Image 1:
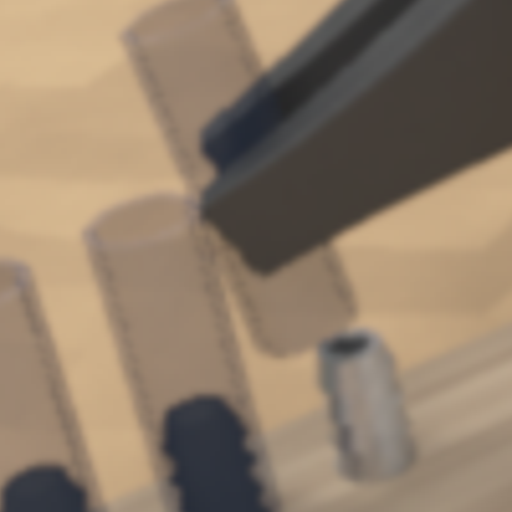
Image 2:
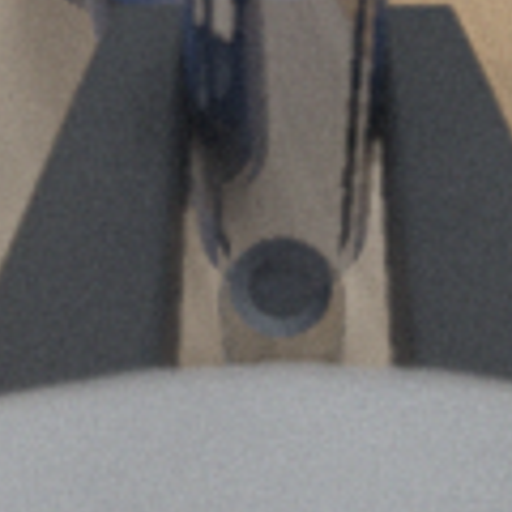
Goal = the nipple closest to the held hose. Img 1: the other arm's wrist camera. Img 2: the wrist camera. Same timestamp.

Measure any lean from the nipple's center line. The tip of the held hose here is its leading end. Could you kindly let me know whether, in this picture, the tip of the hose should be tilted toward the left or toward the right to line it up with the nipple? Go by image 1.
The tip should be tilted toward the left.
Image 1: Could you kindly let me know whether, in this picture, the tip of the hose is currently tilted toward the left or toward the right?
The tip is tilted toward the right.
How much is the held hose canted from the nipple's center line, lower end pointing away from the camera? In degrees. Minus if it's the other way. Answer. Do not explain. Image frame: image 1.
-1
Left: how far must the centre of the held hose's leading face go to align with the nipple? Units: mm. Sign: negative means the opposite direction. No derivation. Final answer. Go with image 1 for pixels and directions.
-5
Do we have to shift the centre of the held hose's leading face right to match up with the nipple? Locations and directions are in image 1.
Yes
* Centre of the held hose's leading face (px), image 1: [307, 327]
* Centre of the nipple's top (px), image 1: [349, 345]
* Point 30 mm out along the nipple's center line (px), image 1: [296, 129]
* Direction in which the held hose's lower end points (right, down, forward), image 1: [0.32, 0.85, 0.42]
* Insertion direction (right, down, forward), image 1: [0.19, 0.88, 0.44]
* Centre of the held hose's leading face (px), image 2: [282, 218]
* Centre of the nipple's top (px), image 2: [281, 286]
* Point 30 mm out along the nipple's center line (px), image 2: [275, 156]
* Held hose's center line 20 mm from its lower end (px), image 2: [283, 94]
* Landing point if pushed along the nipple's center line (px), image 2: [283, 233]
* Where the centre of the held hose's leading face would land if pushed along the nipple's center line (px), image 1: [313, 352]
